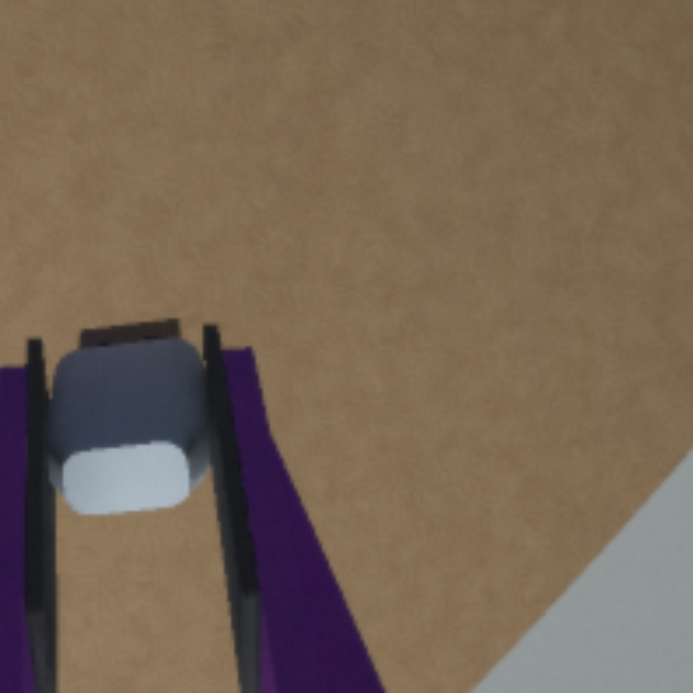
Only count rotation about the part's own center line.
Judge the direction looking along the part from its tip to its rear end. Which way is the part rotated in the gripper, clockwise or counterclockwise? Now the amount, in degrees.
Clockwise, 3.9°
